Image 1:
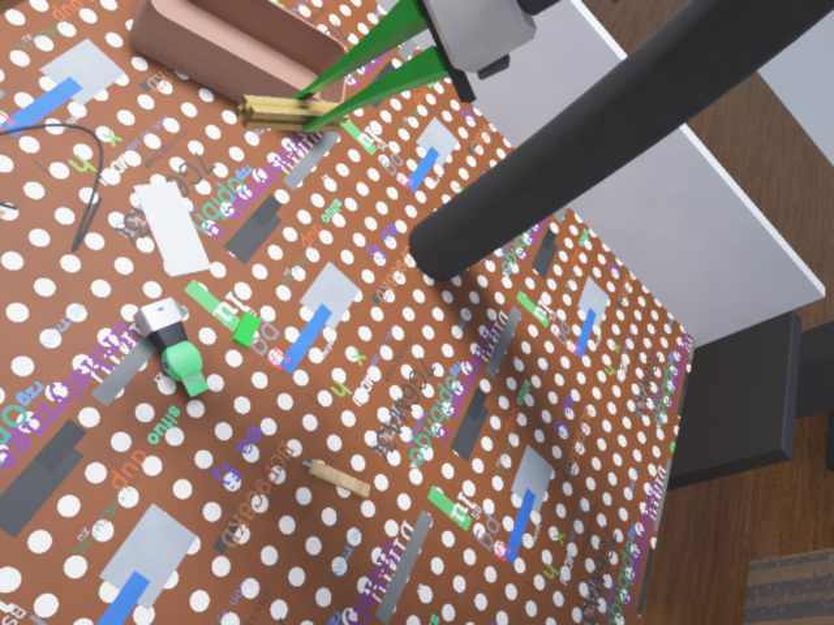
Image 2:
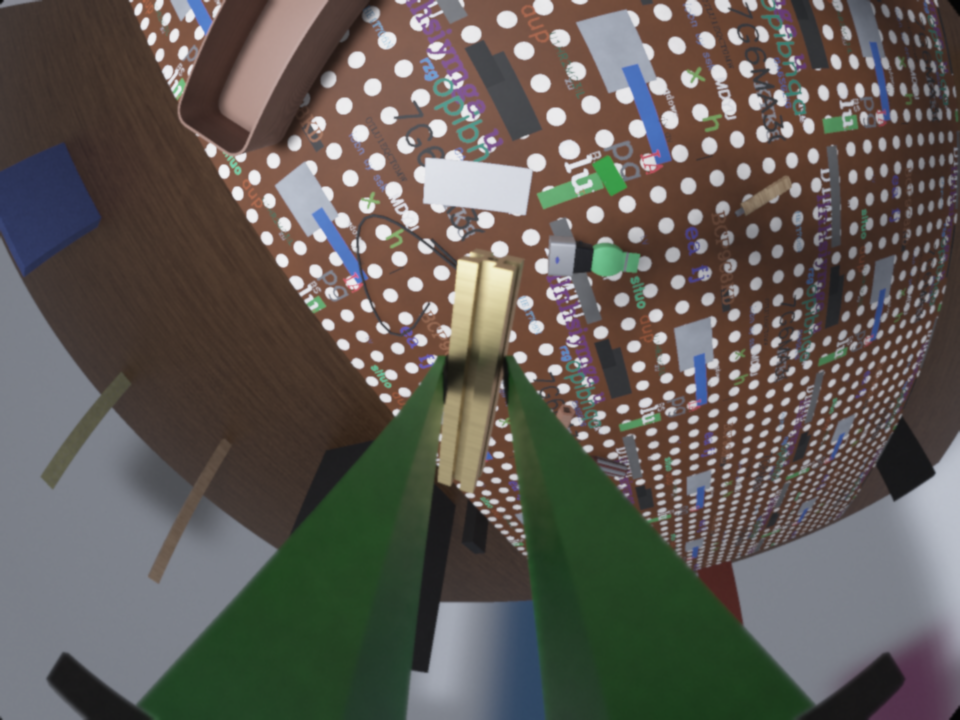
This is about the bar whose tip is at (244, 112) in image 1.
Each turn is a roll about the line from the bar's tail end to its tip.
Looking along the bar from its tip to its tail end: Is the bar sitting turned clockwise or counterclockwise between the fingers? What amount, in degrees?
19 deg counterclockwise
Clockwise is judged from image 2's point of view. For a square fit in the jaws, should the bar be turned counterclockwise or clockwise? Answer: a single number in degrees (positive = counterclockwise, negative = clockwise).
19
